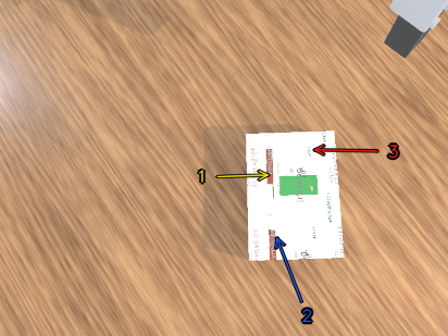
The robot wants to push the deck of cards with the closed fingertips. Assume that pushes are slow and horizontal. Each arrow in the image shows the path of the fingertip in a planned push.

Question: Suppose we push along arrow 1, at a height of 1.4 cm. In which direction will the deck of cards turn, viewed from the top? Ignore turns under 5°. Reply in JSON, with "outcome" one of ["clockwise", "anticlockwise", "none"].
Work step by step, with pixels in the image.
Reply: The push goes from [217, 176] to [267, 175].
In the image, it goes mostly right.
The center of mass is at [292, 195].
The push's line passes above the center of mass.
Pushing right, above the center of mass, turns it clockwise.
Answer: {"outcome": "clockwise"}
